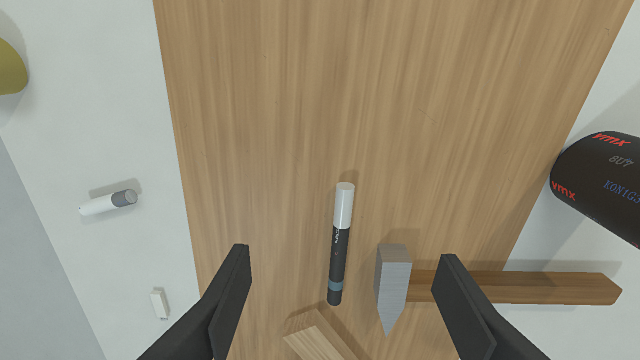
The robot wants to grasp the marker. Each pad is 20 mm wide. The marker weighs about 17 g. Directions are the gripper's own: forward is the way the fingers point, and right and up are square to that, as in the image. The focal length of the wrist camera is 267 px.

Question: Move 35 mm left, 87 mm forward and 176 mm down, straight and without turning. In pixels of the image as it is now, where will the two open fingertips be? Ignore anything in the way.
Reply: (251, 335) and (328, 339)

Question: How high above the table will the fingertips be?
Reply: 45 mm

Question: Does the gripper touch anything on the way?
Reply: No.

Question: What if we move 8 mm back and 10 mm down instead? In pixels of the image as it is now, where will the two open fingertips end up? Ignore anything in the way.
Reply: (247, 296) and (437, 305)

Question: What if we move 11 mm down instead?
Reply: (252, 282) and (429, 290)

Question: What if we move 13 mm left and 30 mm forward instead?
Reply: (240, 221) and (388, 228)

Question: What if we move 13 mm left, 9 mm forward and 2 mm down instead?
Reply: (229, 250) and (398, 258)

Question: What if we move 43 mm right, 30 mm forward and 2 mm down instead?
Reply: (348, 229) and (496, 236)

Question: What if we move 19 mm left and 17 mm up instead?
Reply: (200, 227) and (397, 236)

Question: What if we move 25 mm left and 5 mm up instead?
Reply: (190, 250) and (377, 260)
